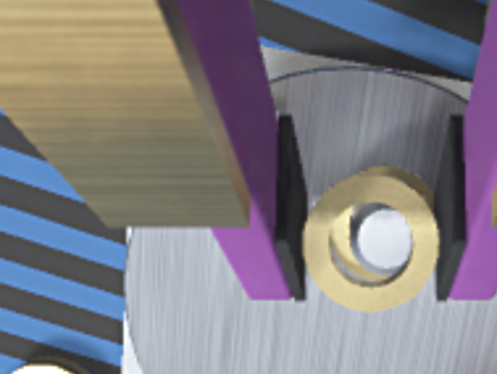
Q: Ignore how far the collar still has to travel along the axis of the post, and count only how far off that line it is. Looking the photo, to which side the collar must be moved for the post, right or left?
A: Right
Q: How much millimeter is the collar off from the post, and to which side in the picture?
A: 3.4 mm to the left
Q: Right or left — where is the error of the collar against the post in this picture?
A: Left
